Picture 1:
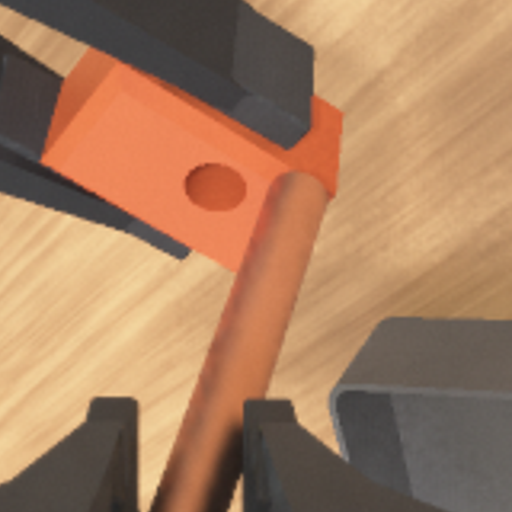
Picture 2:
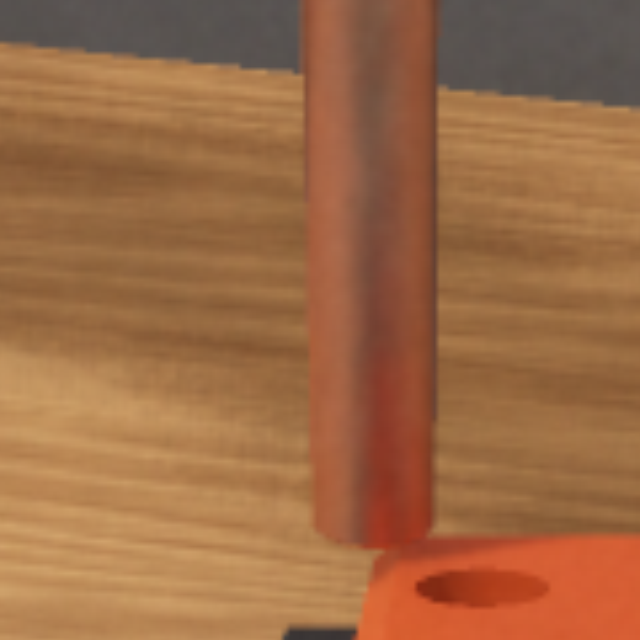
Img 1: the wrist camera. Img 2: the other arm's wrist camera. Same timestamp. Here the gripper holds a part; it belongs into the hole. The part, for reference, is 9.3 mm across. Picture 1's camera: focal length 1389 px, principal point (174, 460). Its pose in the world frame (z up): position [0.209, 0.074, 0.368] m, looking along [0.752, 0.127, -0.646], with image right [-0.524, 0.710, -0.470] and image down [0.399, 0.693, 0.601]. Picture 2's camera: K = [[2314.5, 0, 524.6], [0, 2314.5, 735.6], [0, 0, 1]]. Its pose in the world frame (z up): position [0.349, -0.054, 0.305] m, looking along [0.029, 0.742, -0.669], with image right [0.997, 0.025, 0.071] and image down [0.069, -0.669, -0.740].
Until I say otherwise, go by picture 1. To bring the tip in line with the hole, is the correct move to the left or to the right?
Left
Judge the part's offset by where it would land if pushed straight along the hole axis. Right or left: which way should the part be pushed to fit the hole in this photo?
It should be pushed to the left.
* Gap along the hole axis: 0.2 cm
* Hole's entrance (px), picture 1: (215, 187)
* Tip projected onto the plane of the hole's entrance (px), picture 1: (299, 186)
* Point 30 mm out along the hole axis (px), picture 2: (480, 159)
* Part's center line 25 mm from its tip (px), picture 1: (261, 302)
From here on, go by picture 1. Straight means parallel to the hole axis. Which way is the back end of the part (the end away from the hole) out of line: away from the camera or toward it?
Toward it
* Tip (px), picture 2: (373, 525)
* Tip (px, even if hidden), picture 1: (298, 195)
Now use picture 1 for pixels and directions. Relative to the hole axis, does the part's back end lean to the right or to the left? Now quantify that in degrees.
8 degrees left
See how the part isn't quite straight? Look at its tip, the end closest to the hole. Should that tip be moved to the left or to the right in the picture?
Left
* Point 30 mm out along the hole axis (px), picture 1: (191, 329)
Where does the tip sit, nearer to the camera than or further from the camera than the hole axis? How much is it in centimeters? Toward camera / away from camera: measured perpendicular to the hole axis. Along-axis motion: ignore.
0.2 cm nearer
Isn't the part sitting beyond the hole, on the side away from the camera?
No
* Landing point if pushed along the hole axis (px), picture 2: (374, 550)
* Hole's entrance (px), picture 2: (482, 587)
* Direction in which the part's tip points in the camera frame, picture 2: [-0.03, 0.88, 0.48]
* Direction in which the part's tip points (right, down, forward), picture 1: [0.27, -0.73, 0.64]
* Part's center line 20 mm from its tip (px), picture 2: (371, 267)
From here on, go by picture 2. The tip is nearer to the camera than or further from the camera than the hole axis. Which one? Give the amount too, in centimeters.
1.0 cm further
